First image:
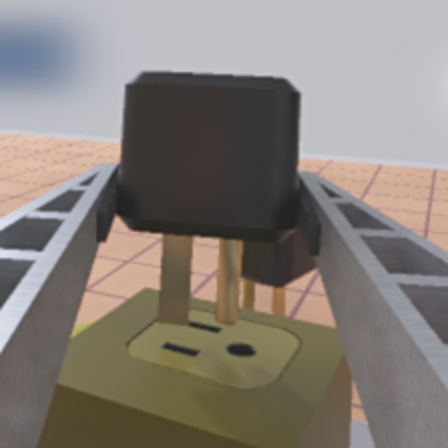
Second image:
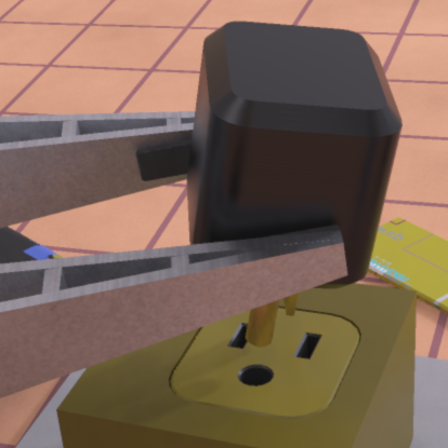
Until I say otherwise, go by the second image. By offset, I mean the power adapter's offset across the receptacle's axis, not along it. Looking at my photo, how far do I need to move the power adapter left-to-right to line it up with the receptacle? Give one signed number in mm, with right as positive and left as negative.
+1 mm

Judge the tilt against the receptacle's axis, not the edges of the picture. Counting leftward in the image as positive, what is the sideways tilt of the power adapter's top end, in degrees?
-10.9°

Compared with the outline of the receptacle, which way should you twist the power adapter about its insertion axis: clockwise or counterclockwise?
Twist it clockwise.

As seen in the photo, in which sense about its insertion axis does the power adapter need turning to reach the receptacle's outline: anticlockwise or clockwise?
clockwise

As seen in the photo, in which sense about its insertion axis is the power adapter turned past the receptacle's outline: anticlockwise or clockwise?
anticlockwise

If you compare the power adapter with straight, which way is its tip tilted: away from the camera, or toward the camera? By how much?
Away from the camera, 1.7 degrees

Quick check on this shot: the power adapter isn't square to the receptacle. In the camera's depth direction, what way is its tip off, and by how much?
Away from the camera, 1.7°

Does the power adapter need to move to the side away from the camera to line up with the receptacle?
No

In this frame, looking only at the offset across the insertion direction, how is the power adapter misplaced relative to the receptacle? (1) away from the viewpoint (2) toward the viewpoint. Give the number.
1
